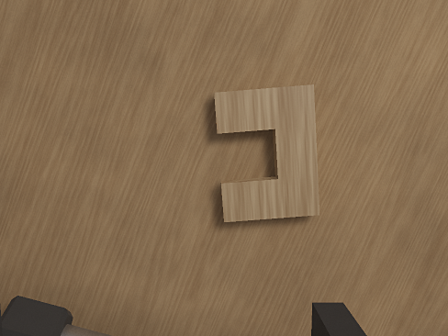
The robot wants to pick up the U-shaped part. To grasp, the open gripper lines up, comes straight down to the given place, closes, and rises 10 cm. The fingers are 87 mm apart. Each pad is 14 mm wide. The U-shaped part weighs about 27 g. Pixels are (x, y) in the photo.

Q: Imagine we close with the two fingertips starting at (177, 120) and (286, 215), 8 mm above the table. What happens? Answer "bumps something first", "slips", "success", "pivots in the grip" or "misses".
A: bumps something first
